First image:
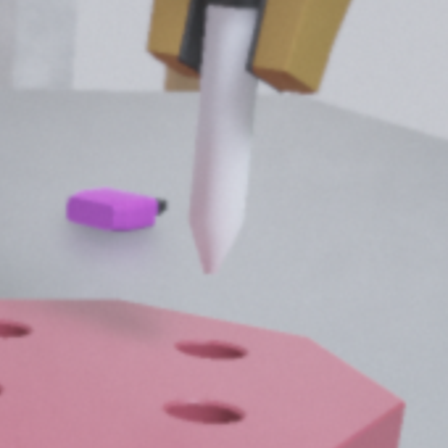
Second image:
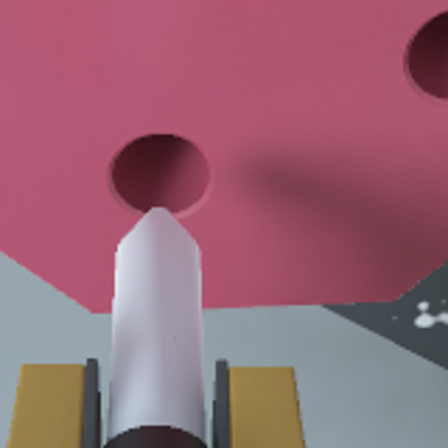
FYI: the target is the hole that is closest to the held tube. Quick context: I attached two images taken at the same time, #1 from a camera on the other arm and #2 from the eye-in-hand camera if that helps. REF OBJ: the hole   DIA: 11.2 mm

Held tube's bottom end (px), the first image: (210, 272)
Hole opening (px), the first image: (211, 349)
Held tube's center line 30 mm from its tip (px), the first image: (231, 63)
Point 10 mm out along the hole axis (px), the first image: (218, 286)
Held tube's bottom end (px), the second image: (158, 214)
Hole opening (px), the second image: (161, 178)
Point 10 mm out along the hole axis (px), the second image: (160, 230)
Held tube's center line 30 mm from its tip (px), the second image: (156, 407)
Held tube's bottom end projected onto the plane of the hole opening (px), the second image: (159, 148)
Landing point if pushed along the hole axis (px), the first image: (201, 354)

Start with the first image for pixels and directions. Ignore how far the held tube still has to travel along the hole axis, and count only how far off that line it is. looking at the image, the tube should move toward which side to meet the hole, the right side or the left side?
the right side

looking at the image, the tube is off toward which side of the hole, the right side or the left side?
the left side

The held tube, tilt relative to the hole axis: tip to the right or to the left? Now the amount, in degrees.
0°

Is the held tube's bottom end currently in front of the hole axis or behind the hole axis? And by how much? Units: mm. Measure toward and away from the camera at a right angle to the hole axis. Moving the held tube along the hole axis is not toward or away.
In front, 3.7 mm

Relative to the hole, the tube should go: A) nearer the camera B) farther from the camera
B

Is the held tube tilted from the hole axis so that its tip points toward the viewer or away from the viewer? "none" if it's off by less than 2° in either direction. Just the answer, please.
none
